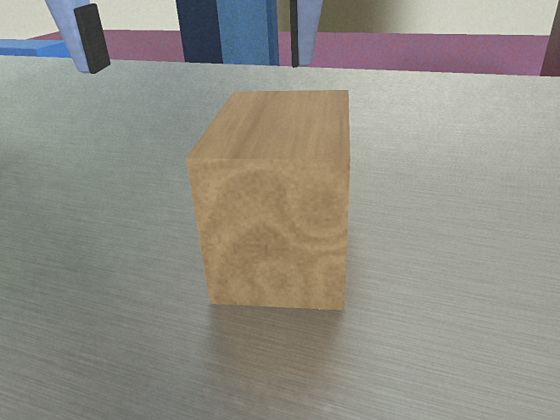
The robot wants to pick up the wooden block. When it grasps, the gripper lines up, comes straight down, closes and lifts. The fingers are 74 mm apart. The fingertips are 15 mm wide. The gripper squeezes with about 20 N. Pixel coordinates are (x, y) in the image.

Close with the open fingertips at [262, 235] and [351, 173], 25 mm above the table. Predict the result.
A finger hits the wooden block on the way in.
